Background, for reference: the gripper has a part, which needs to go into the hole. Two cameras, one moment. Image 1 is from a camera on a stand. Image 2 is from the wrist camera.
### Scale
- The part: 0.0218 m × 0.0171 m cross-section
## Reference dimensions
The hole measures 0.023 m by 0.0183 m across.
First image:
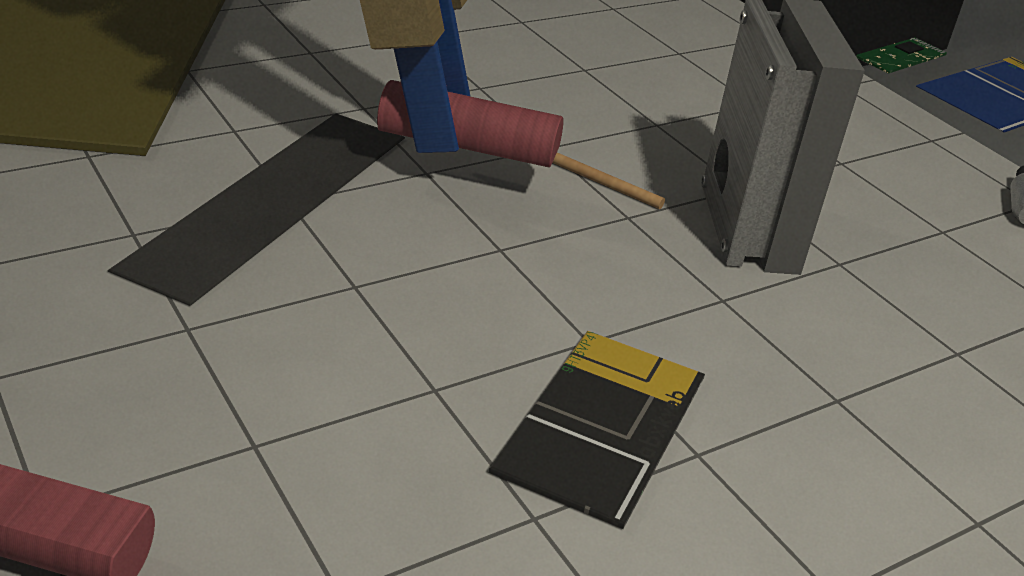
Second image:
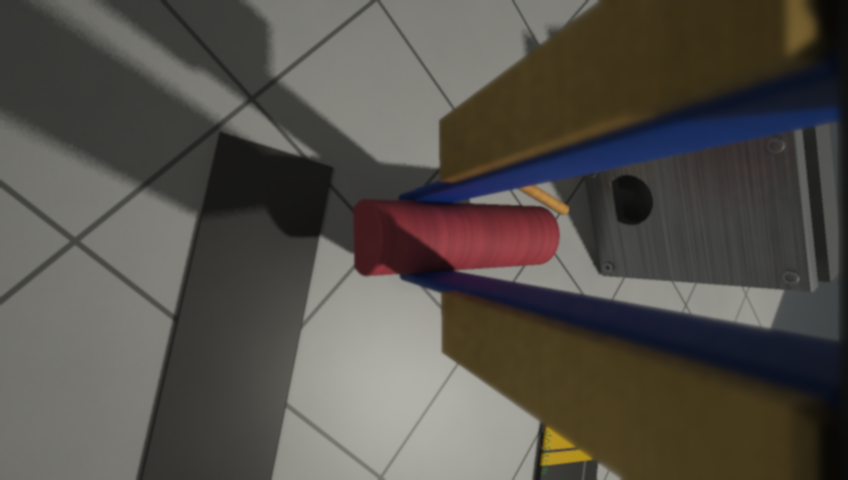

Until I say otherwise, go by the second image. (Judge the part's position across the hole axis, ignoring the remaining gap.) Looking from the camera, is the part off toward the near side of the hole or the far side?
Near side
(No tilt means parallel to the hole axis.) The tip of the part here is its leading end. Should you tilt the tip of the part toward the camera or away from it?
toward
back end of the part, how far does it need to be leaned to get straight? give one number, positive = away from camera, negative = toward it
+4.7°
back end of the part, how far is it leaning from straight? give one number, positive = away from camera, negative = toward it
-4.7°
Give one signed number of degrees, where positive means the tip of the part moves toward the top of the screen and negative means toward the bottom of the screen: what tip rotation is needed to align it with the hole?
14.4
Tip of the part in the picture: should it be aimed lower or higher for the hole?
higher
